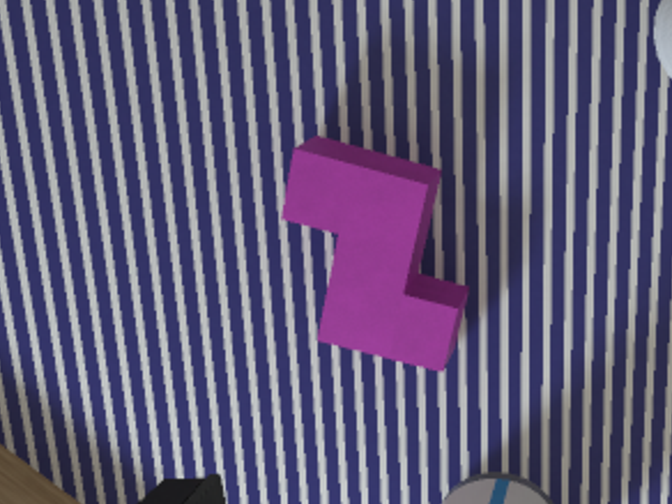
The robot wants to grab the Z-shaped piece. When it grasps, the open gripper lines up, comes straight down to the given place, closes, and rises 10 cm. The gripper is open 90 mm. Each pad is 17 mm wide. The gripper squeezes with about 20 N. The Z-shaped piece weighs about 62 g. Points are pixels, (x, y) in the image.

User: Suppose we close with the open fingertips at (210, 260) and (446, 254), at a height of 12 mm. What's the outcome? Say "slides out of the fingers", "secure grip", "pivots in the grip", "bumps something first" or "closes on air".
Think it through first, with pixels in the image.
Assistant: Way in: clear.
The fingers overlap it by 10 mm from their tips.
Width at the pads: 29 mm
Once gripped, the pads press on it head-on.
Weight: about 62 g
Center of mass: (380, 254), 1 mm horizontally from the middle of where it's gripped
The pads can hold that.
Answer: secure grip
